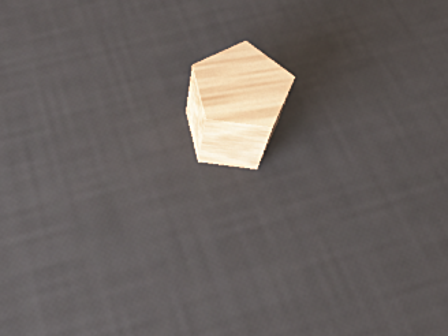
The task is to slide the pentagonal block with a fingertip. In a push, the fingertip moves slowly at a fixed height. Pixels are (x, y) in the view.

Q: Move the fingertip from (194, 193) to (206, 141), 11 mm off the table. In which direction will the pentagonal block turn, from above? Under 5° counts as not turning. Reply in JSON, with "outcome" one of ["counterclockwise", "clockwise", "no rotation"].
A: {"outcome": "clockwise"}
